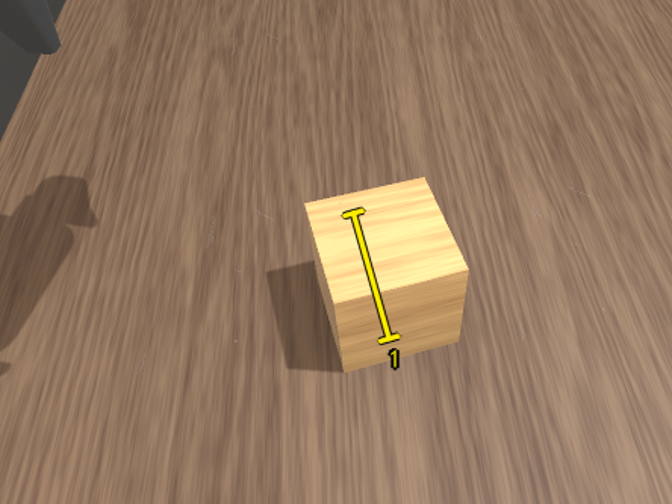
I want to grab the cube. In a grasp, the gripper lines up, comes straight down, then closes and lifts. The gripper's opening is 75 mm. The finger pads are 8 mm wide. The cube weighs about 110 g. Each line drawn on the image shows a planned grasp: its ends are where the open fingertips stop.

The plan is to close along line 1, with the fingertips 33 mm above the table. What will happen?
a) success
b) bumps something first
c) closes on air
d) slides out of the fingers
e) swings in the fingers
a
